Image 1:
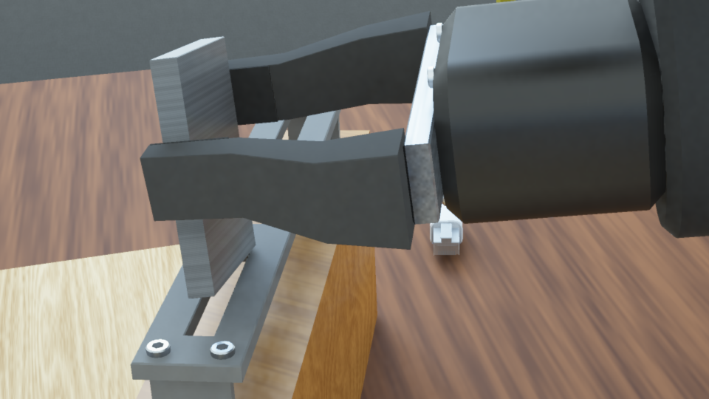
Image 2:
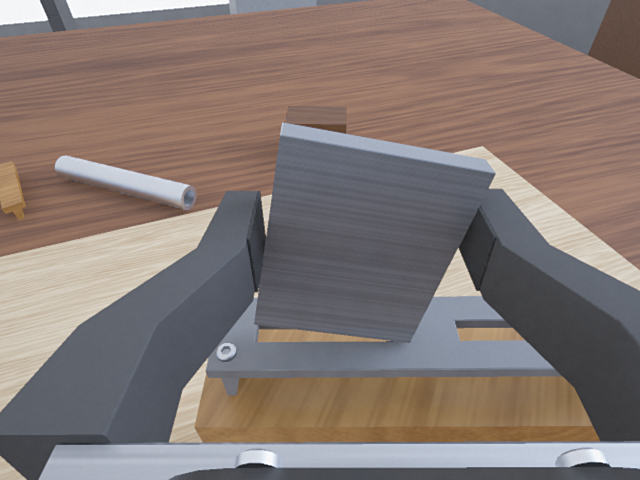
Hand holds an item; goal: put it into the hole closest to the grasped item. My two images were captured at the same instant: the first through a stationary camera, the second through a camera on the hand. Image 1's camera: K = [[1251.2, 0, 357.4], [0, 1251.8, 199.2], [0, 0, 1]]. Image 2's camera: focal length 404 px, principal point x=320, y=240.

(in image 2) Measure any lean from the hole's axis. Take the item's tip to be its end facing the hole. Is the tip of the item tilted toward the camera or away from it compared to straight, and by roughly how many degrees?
Toward the camera, 7°

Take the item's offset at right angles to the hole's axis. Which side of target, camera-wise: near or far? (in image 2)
Near.

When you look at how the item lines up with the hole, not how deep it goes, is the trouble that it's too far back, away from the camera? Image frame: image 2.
No

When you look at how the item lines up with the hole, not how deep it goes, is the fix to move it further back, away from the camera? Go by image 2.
Yes

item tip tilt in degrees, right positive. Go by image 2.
-11
